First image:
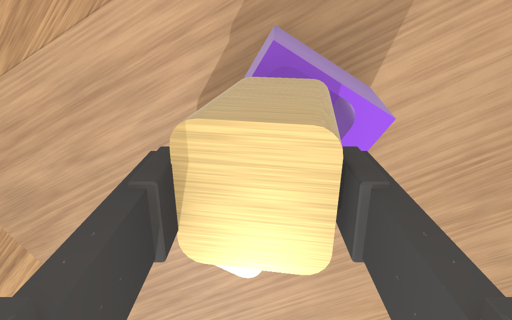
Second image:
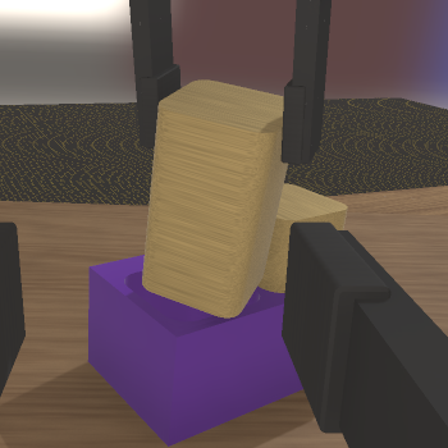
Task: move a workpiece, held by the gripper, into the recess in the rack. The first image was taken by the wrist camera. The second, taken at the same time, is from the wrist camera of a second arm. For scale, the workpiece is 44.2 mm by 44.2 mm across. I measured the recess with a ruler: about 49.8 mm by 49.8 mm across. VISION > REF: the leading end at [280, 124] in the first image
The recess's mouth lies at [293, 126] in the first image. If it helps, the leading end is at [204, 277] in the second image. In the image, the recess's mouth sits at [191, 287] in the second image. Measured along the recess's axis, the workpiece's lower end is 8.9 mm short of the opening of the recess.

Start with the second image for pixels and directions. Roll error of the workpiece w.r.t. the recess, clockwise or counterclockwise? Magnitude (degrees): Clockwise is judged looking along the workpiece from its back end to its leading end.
counterclockwise, 31°

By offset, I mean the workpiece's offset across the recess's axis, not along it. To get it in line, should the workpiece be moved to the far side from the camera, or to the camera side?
To the far side from the camera, 6.7 mm.

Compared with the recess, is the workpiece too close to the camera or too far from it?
Too close

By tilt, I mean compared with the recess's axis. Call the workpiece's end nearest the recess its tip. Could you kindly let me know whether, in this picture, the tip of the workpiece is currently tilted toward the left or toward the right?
The tip is tilted toward the left.

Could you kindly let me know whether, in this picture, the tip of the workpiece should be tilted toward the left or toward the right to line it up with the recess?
The tip should be tilted toward the right.

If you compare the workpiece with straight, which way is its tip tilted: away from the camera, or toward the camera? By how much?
Away from the camera, 9 degrees
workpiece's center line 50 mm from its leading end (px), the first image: [266, 163]
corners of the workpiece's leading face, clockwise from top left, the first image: [234, 76], [331, 79], [322, 170], [235, 163]
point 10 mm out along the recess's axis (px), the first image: [294, 134]
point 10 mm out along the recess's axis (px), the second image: [192, 267]
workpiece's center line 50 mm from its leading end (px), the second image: [220, 173]
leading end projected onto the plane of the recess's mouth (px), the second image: [202, 295]
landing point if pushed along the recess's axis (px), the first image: [280, 117]
